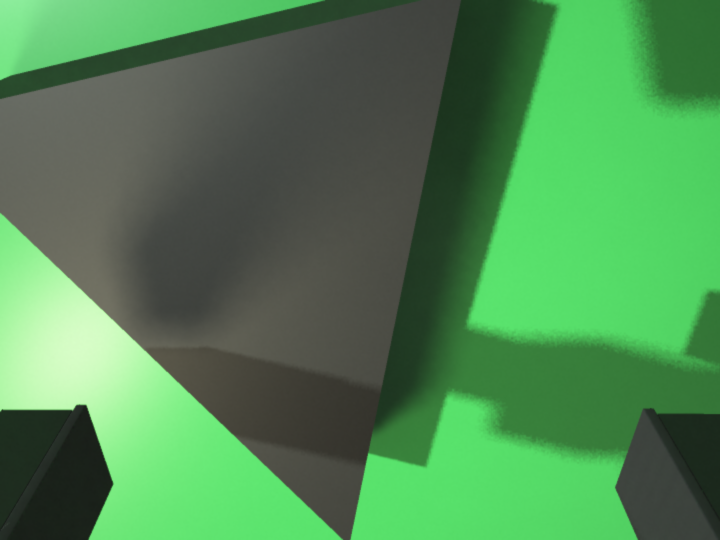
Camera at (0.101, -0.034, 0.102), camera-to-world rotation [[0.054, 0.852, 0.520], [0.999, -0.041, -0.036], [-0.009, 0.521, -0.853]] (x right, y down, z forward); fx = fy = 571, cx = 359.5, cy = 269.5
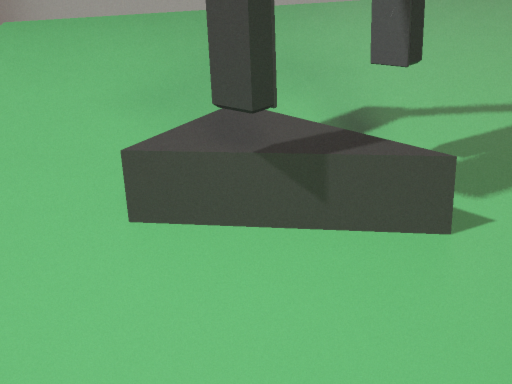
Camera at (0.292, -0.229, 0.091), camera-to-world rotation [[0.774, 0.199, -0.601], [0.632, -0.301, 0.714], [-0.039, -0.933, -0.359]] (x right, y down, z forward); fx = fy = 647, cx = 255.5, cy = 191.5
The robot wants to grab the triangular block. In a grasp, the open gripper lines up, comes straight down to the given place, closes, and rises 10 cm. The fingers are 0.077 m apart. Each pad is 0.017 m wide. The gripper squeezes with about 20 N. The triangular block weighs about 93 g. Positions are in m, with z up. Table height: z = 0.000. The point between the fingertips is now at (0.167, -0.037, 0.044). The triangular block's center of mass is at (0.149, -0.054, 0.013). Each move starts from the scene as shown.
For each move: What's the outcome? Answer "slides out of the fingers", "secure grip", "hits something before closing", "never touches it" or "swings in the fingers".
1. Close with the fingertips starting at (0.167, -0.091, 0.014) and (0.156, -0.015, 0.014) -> secure grip
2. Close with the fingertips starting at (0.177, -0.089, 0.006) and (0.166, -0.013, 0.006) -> secure grip
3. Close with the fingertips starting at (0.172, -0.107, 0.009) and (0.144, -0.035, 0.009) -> hits something before closing
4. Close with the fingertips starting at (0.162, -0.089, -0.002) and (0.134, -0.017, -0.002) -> hits something before closing
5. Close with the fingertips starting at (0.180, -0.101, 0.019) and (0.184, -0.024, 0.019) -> secure grip
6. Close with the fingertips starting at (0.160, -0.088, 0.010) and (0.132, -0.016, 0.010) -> secure grip
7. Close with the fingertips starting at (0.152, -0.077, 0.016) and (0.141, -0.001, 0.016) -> hits something before closing
